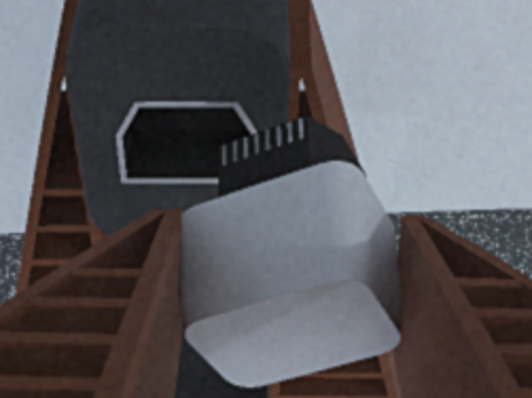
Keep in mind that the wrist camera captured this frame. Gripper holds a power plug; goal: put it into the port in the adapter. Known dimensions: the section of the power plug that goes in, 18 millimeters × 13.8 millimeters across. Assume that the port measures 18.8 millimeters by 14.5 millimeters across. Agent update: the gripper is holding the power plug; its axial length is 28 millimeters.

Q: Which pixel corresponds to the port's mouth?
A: [187, 143]

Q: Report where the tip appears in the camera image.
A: [284, 161]

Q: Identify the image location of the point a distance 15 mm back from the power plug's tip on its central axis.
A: [289, 250]

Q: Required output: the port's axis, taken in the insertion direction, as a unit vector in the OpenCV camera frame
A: [-0.01, -0.83, 0.56]

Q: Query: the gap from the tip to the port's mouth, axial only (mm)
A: 9.2

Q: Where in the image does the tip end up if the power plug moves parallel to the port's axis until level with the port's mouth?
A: [282, 115]

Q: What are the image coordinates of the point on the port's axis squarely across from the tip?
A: [185, 190]

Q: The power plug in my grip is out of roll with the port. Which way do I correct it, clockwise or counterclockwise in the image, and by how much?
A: Clockwise, by 27°.

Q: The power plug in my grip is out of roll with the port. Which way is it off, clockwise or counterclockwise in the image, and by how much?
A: Counterclockwise, by 27°.

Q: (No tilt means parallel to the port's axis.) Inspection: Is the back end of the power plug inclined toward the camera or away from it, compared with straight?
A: The back end is inclined 2° away from the camera.

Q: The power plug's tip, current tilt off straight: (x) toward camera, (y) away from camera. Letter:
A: x

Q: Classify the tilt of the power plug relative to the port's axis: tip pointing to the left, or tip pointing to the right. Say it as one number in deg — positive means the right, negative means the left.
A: -1

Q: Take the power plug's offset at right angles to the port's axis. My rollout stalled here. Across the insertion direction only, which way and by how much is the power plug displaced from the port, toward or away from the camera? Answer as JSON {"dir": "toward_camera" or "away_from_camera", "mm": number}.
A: {"dir": "toward_camera", "mm": 6.0}
